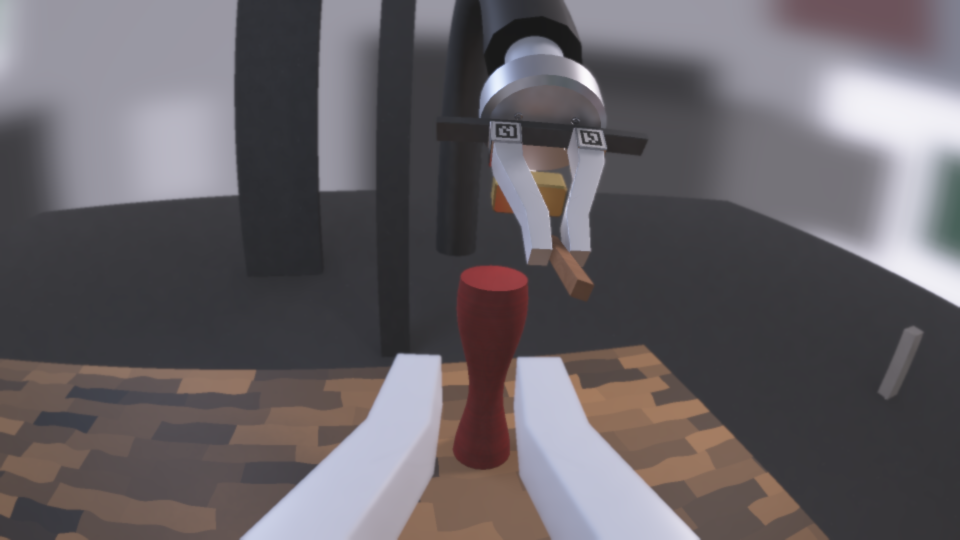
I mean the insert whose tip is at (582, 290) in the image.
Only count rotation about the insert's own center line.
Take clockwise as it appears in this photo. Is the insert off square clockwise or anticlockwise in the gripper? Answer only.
Clockwise

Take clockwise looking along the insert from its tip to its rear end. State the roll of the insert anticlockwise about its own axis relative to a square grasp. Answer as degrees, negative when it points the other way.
-17

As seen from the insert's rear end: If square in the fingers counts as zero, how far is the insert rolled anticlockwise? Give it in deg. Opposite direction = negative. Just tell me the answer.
17
